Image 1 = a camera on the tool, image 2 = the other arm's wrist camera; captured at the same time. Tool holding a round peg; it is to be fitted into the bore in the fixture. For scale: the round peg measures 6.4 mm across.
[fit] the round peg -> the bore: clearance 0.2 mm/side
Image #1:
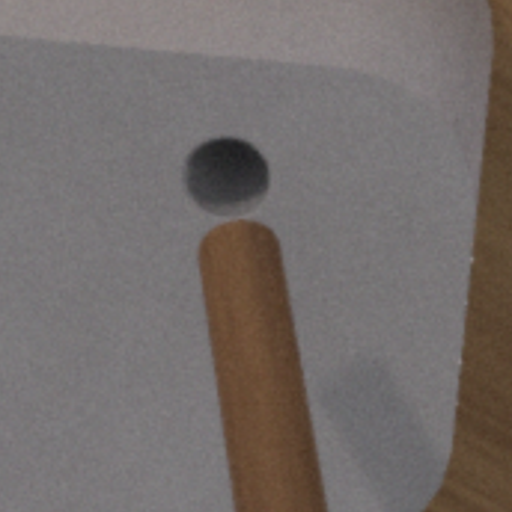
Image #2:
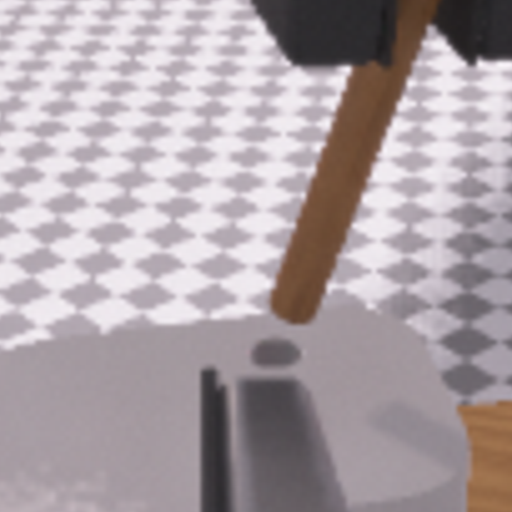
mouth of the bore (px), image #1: (227, 179)
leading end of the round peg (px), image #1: (239, 252)
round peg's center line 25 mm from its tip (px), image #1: (276, 479)
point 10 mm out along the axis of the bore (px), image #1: (211, 226)
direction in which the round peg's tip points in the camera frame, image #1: [-0.13, -0.70, 0.71]
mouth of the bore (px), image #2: (275, 352)
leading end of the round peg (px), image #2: (292, 306)
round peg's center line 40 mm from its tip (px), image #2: (389, 47)
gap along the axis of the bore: 8.3 mm
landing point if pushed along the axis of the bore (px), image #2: (294, 361)
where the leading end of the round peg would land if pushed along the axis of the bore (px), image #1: (251, 212)

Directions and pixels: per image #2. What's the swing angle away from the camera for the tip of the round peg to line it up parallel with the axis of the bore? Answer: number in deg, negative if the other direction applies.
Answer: -15

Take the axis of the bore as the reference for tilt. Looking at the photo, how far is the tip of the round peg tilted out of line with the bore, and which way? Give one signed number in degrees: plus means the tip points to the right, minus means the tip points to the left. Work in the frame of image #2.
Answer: -16°

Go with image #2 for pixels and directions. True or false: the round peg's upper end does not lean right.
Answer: false

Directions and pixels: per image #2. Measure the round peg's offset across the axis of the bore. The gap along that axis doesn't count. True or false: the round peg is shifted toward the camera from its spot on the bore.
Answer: True
